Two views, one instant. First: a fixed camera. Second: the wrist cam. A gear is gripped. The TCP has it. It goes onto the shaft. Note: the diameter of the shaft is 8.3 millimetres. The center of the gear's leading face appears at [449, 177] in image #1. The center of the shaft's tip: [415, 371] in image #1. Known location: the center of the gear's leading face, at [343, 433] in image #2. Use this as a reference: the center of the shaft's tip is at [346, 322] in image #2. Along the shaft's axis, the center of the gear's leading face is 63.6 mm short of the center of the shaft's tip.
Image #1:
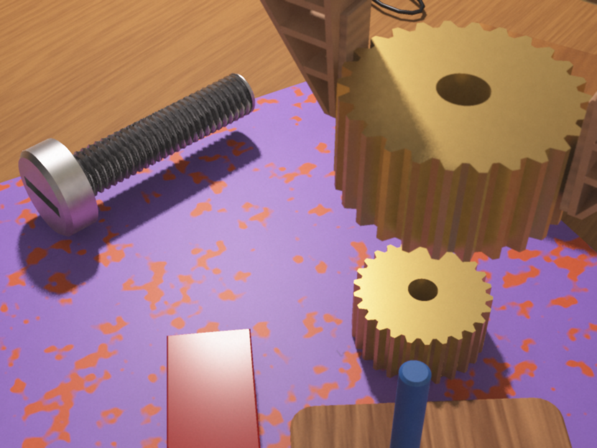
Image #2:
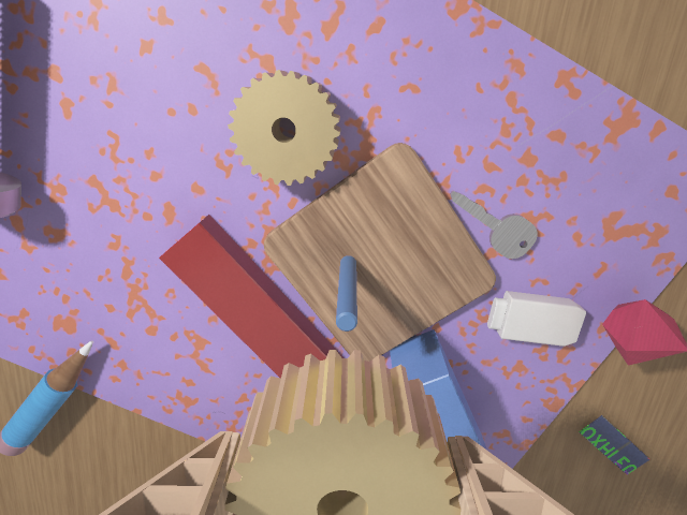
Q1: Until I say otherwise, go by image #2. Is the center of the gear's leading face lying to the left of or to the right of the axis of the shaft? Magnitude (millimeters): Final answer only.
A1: Right, 0.1 mm
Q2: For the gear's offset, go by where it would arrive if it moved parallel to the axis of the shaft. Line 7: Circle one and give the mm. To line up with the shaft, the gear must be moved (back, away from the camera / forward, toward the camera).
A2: Back, away from the camera, 3.2 mm
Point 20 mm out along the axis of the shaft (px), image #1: [422, 321]
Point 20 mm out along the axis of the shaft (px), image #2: [345, 351]
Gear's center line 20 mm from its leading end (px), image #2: [342, 500]
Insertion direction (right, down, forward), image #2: [0.02, -0.35, 0.94]
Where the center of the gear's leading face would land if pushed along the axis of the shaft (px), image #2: [347, 315]
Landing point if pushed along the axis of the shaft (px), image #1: [422, 363]
